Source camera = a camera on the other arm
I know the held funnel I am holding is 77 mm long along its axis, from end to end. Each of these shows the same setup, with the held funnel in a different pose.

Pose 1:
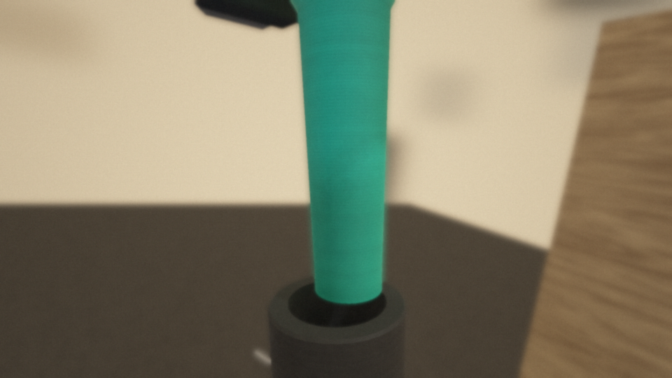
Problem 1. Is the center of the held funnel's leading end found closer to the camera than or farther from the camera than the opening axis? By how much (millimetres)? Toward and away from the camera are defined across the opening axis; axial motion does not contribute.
0.3 mm closer
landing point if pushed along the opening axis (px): (348, 300)

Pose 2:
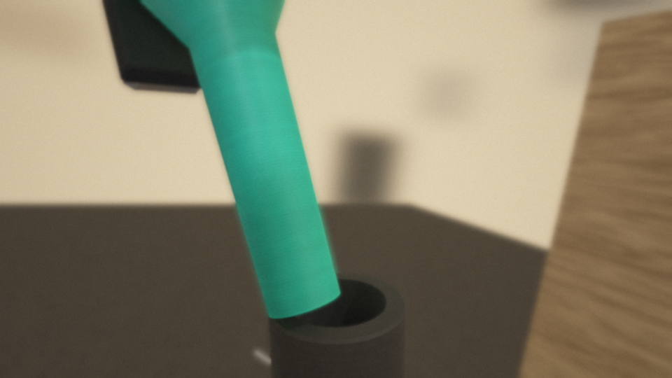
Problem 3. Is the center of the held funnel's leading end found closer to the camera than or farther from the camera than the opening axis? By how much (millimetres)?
5.3 mm closer
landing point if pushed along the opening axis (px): (305, 318)

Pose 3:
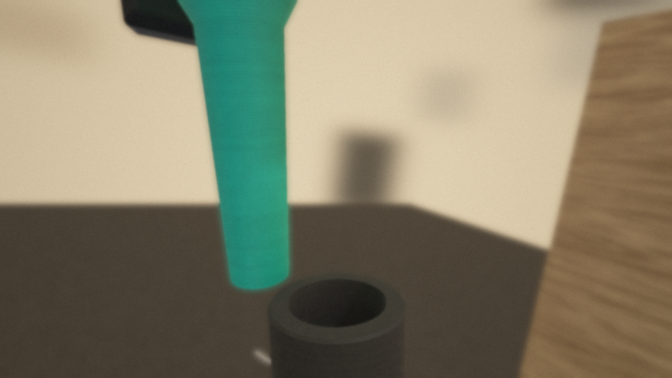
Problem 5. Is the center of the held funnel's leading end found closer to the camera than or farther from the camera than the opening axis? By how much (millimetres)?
9.3 mm farther
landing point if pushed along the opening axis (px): (260, 282)

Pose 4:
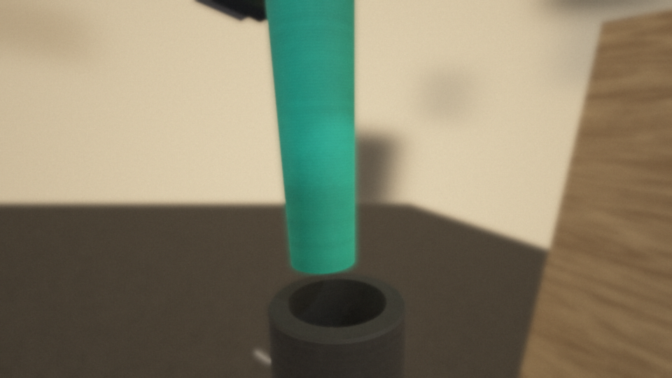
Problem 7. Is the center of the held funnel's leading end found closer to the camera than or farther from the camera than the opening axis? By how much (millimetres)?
2.0 mm farther
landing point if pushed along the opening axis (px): (324, 294)

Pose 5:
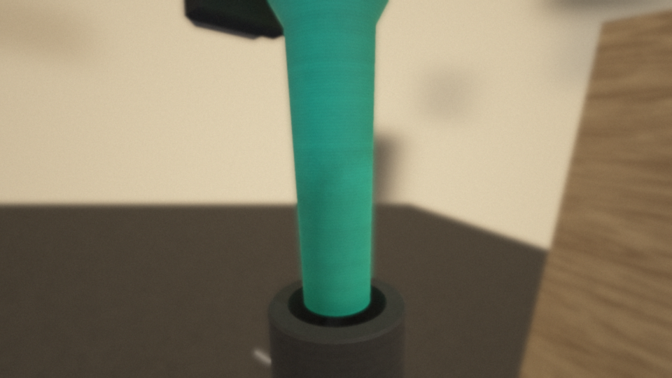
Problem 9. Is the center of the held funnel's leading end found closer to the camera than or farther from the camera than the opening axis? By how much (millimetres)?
0.0 mm
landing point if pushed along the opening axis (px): (337, 299)
